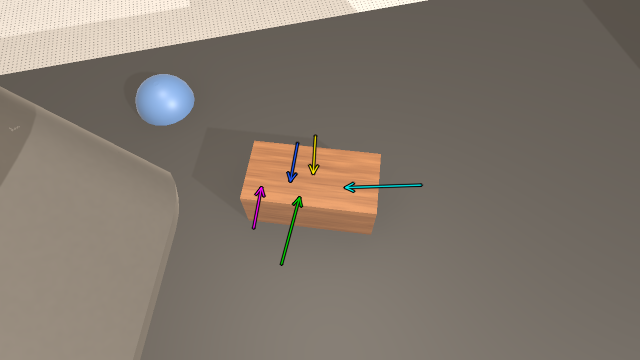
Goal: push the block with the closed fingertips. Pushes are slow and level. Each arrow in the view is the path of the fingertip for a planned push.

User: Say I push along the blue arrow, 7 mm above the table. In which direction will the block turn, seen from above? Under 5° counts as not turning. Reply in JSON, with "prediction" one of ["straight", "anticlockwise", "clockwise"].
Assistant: {"prediction": "anticlockwise"}
